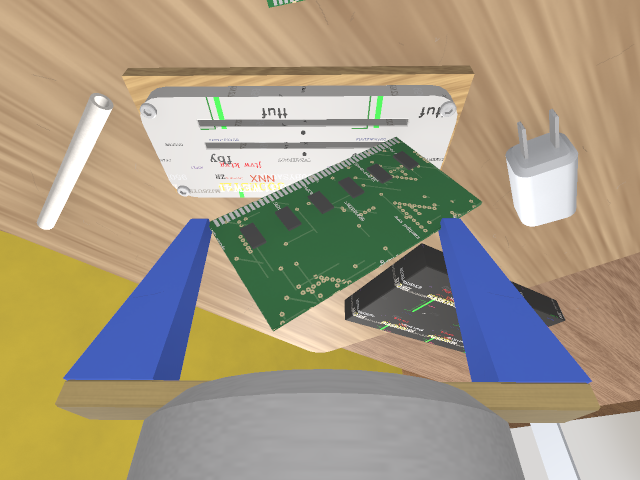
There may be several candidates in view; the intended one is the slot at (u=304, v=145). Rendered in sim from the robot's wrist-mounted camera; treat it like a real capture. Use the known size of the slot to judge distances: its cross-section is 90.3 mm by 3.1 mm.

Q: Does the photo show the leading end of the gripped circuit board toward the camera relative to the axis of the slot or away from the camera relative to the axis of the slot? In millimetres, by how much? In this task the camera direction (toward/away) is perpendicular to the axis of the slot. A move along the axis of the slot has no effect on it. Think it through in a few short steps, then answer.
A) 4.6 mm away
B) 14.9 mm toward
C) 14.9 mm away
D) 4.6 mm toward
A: Leading end at (311, 176), slot at (304, 145)
Gap along the axis ≈ 25.9 mm
Pushed straight in, it lands at (312, 137)
Its miss has a component of 8.6 px toward the camera
Scale that way ≈ 1.87 px/mm
Offset = 8.6 / 1.87 = 4.6 mm
So: D
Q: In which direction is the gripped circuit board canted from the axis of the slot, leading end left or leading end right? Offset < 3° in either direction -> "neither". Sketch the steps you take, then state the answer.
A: Leading end at (311, 176)
30 mm back along its center line: (357, 223)
If it were straight, that would be at (309, 234)
The difference has a component of 48.0 px right
At about 2.84 px/mm, that's 48.0 / 2.84 = 16.9 mm
Its rear end leans asin(16.9 / 30) = 34° that way, so its leading end points left
So: left
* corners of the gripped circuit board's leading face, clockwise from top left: (212, 219), (392, 138), (391, 141), (213, 222)
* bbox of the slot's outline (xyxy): [206, 142, 401, 148]
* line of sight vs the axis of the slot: 36°
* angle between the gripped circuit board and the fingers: 34°
